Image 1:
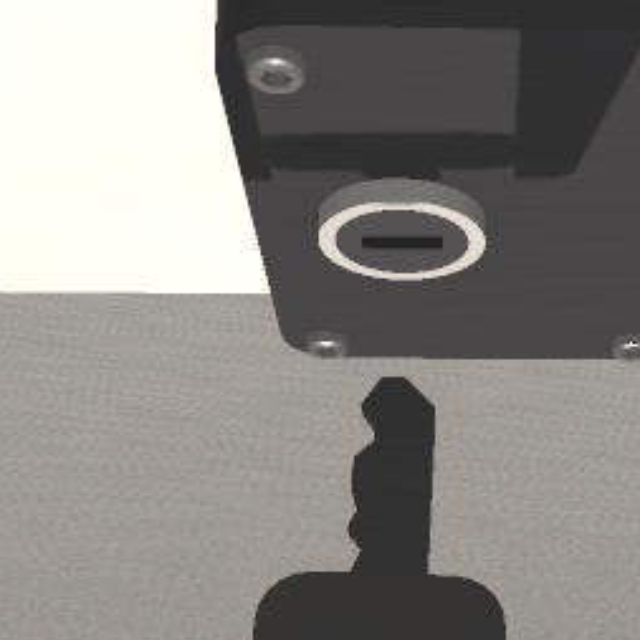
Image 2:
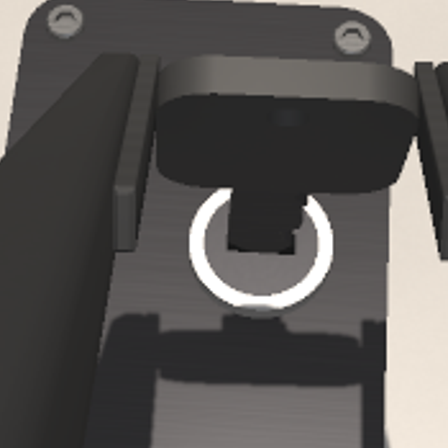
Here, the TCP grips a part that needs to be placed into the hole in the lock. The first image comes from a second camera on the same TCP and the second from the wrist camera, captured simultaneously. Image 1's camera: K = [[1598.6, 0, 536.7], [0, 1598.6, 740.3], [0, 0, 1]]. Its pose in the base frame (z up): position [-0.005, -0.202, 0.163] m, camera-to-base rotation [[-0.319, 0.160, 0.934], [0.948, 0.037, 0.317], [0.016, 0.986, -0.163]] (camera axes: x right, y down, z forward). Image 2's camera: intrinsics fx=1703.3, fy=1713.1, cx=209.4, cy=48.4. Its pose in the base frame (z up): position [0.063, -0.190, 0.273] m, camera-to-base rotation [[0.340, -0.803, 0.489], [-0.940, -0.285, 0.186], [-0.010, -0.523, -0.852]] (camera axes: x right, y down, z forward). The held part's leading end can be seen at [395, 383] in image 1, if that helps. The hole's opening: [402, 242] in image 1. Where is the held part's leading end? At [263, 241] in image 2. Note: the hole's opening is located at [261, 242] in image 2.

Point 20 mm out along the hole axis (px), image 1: [402, 424]
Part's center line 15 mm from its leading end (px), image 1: [387, 525]
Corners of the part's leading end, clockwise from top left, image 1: [381, 376], [406, 377], [408, 390], [383, 389]
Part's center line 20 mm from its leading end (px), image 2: [274, 176]
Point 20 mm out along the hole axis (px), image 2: [263, 165]
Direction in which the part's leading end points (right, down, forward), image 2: [-0.03, 0.42, 0.91]
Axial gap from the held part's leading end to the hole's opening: 19 mm
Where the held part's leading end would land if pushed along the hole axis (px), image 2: [260, 310]
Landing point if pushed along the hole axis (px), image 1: [394, 200]

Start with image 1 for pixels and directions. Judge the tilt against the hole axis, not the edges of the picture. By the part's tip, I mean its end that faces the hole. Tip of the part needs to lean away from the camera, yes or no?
No

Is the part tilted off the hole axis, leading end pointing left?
No

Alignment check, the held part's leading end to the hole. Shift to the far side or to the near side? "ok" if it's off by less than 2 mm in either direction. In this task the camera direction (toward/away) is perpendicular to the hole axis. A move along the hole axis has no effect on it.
Far side

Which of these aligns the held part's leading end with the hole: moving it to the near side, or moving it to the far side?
Far side

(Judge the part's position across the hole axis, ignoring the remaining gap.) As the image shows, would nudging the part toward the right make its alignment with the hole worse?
No

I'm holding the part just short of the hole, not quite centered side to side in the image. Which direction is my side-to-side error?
Leftward.

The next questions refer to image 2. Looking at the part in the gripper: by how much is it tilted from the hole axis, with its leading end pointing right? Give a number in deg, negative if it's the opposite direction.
-3

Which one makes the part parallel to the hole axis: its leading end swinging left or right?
Right
